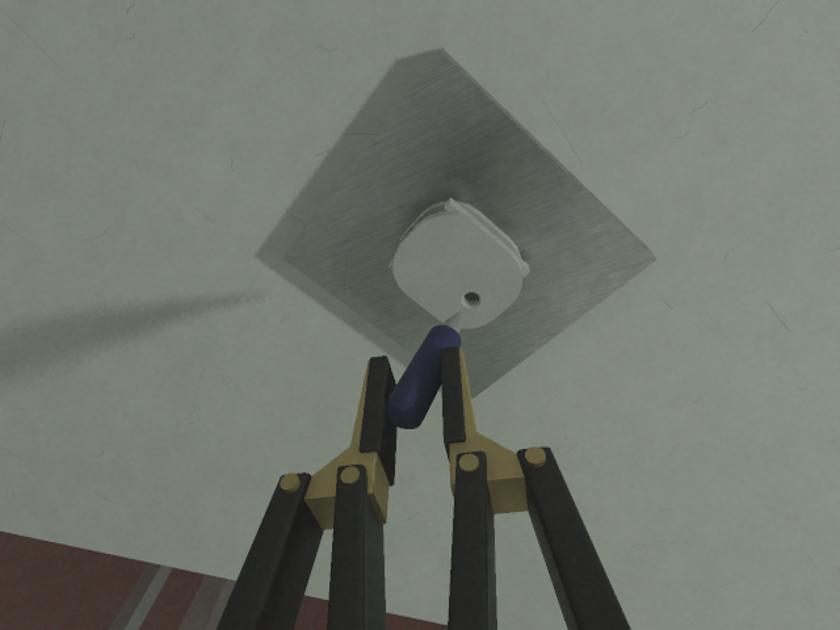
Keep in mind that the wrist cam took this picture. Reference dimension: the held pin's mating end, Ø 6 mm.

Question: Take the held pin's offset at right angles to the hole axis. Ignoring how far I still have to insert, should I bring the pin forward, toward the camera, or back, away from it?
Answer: I should bring it back.
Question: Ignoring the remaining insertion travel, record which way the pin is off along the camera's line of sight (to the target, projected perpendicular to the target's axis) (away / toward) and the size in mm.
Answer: Toward, 9.7 mm
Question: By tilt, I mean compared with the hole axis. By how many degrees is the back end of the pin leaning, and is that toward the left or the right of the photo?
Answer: 13.3°, toward the left.
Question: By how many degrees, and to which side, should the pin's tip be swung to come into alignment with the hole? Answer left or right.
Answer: 13.3 degrees, left
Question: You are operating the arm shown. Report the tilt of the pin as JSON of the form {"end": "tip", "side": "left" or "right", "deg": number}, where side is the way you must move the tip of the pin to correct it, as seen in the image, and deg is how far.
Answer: {"end": "tip", "side": "left", "deg": 13.3}
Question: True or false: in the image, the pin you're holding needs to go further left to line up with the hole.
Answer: False
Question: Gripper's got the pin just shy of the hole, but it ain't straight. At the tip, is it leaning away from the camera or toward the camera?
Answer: Toward
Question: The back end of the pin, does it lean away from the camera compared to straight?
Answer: Yes
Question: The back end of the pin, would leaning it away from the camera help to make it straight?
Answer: No
